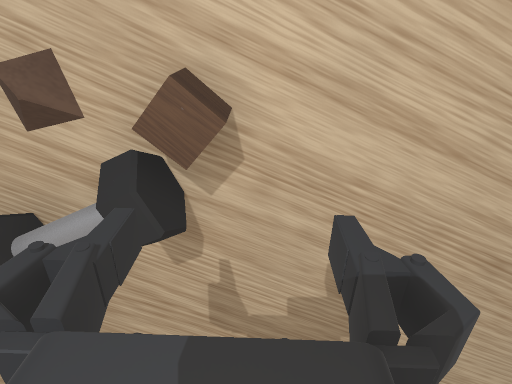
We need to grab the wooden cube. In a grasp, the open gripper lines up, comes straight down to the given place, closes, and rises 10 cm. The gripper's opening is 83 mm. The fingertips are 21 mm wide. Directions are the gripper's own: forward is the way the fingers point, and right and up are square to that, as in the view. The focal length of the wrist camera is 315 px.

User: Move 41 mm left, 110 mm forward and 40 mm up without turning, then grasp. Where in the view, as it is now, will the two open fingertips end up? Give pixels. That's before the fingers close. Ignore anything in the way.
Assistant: (127, 87) and (248, 91)

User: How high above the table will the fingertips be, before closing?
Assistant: 10 mm

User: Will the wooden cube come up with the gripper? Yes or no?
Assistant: No

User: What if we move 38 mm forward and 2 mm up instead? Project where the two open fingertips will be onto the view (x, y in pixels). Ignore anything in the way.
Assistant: (163, 186) and (318, 191)

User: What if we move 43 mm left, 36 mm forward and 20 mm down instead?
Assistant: (91, 219) and (238, 224)
